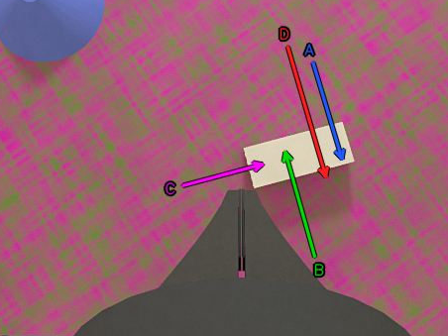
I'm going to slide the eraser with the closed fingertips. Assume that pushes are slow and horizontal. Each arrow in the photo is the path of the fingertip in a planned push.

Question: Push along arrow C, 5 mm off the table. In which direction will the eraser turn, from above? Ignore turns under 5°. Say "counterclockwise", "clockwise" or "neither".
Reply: neither

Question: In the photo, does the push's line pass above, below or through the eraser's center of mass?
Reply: Through it

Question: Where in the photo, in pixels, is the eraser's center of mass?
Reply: (297, 155)

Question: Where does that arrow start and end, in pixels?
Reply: From (183, 185) to (262, 164)
